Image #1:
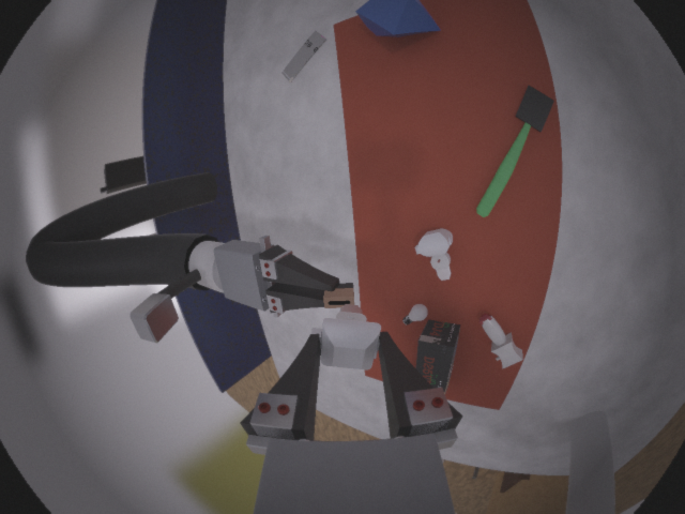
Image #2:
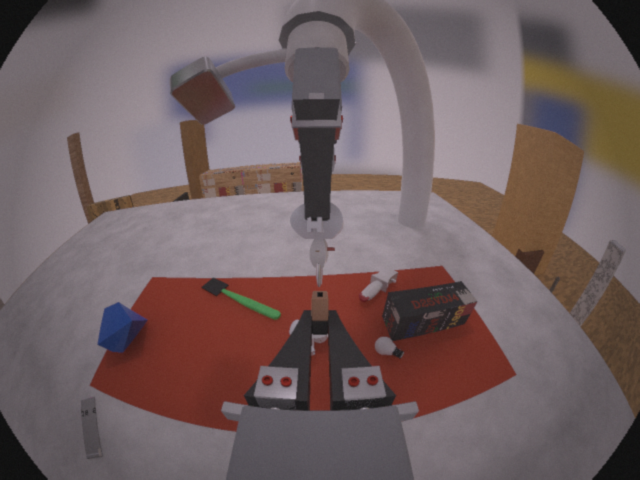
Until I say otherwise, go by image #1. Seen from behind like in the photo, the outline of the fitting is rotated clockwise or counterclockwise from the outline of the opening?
clockwise
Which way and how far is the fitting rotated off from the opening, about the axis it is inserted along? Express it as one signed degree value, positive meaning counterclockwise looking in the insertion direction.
-7.3°
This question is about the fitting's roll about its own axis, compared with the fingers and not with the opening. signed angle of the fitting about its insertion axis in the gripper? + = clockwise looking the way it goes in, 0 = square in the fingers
+7.3°
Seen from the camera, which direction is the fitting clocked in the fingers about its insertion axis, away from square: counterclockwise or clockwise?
clockwise
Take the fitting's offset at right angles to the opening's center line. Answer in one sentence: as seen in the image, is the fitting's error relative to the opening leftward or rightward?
Its error is rightward.
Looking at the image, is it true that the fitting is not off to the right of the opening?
No
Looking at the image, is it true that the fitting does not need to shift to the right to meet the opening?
Yes
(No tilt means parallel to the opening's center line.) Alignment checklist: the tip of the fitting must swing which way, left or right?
left
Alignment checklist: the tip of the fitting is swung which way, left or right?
right
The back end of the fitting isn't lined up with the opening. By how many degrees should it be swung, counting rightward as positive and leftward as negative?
+3.6°
